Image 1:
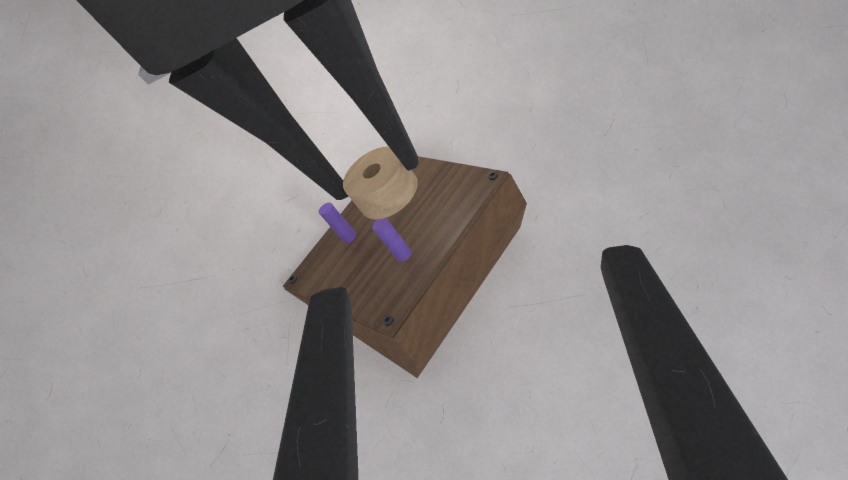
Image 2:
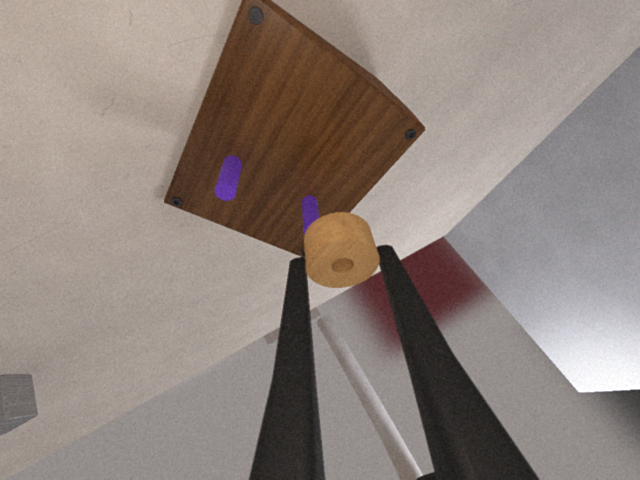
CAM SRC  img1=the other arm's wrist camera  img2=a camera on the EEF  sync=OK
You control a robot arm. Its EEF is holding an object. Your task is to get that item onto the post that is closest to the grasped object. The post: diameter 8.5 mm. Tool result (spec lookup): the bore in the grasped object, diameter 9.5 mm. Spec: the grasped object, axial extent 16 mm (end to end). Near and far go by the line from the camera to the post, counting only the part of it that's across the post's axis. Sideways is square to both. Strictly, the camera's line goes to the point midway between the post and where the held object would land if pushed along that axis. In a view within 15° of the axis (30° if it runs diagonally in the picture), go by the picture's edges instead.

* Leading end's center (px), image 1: [389, 194]
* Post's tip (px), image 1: [379, 224]
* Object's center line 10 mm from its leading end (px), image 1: [378, 180]
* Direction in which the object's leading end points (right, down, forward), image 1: [0.46, 0.62, 0.64]
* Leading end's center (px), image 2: [337, 238]
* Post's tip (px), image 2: [312, 231]
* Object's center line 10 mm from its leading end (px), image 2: [340, 254]
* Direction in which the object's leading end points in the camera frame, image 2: [-0.08, -0.70, 0.71]
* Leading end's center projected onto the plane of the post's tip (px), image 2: [334, 222]
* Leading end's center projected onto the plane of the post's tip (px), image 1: [400, 210]

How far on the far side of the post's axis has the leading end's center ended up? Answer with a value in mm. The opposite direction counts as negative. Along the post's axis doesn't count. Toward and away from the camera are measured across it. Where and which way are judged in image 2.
-4

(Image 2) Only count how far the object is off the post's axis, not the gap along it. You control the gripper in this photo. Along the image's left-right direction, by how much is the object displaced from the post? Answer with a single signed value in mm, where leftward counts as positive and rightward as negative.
-11 mm
